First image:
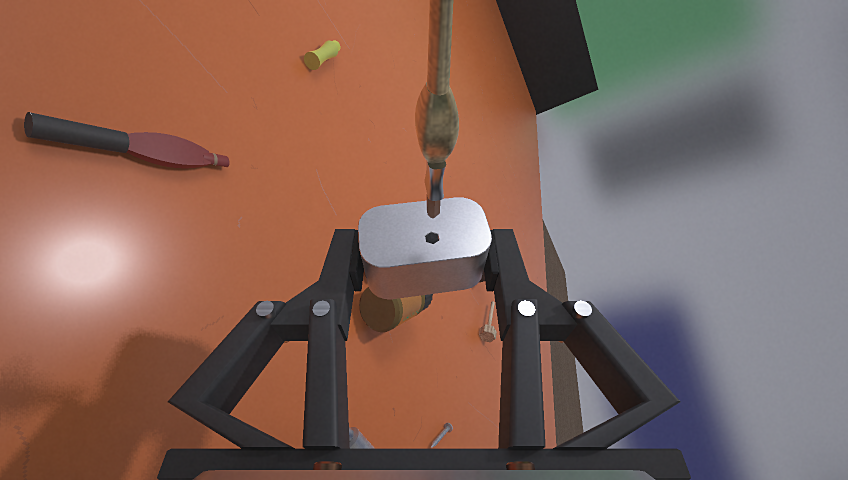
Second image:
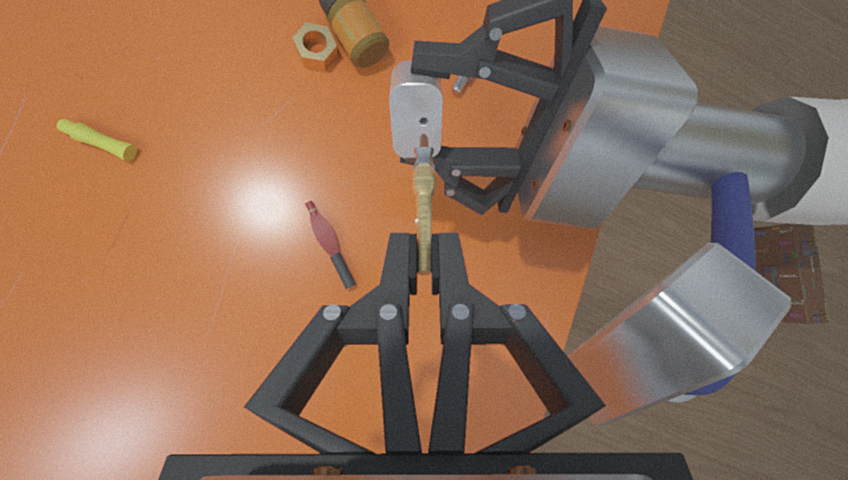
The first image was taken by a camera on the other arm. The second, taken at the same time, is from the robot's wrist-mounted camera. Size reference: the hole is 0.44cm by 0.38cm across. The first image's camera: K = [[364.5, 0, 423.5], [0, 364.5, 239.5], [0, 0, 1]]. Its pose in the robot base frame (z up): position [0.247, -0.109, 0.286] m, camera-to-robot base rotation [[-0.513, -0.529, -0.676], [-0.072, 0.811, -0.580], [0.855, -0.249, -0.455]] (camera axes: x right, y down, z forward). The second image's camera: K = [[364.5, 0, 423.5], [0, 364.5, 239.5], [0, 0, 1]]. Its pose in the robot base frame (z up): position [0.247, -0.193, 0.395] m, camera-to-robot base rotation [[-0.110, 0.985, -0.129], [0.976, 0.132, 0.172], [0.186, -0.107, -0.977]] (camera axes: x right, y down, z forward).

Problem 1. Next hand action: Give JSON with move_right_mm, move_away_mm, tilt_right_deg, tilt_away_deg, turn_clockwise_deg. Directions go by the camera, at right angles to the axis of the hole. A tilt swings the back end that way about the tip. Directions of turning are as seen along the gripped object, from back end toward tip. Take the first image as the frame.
{"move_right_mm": 0.0, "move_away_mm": 0.0, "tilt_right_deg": 0, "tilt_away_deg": 0, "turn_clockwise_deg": 0}
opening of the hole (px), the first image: (432, 237)
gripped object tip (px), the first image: (432, 216)
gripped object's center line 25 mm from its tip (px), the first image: (435, 143)
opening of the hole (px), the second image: (423, 121)
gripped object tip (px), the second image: (423, 134)
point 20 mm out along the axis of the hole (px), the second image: (423, 149)
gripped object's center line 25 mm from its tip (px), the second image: (423, 173)
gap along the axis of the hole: 9.9 mm
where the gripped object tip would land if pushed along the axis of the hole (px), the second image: (423, 121)
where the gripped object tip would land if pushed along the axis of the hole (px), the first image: (432, 237)
